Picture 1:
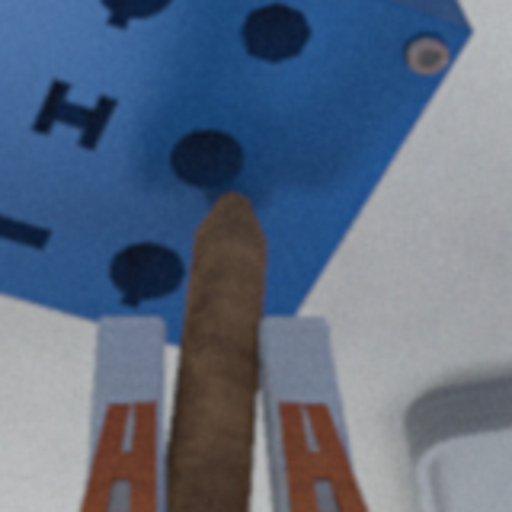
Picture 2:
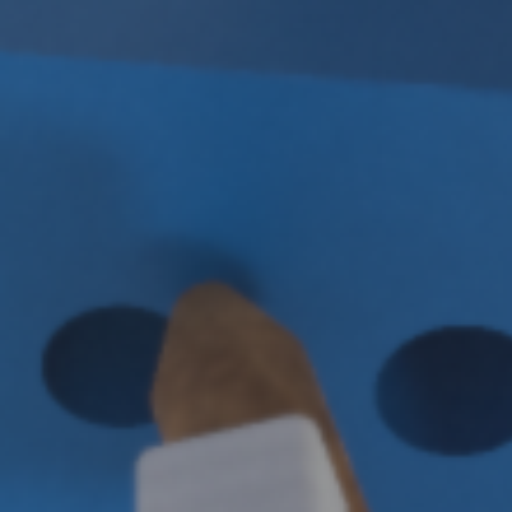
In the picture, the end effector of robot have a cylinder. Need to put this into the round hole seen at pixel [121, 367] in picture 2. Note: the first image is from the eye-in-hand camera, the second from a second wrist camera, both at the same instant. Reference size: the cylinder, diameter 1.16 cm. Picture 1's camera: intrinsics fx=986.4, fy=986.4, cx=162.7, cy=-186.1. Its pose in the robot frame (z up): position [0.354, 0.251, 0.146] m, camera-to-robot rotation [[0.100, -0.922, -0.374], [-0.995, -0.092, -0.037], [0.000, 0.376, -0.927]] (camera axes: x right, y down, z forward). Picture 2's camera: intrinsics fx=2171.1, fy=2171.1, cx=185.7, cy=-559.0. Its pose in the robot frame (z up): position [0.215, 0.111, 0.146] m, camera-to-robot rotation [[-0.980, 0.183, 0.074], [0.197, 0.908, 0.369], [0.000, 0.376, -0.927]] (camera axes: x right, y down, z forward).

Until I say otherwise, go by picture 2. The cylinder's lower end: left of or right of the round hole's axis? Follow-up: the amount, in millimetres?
Right, 6.1 mm

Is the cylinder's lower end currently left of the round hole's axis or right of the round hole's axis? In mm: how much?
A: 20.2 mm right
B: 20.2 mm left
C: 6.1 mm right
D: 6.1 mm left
C

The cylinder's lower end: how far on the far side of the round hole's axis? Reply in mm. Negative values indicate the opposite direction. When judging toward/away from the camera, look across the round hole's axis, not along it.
-6.8

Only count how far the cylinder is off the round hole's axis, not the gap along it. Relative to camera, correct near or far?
Far

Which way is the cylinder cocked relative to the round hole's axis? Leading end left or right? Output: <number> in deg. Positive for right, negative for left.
-15

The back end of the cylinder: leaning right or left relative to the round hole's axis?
Right
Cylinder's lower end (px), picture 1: [234, 201]
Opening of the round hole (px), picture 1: [207, 159]
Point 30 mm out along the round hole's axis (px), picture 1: [216, 318]
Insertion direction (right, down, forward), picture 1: [0.00, -0.38, 0.93]
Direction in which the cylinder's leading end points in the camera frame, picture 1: [0.14, -0.58, 0.80]
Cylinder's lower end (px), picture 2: [203, 306]
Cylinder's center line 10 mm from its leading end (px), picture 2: [242, 417]
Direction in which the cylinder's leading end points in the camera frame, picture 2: [-0.26, -0.43, 0.87]
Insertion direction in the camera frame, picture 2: [0.00, -0.38, 0.93]
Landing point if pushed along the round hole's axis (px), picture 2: [203, 298]
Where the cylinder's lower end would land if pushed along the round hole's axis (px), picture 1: [234, 197]
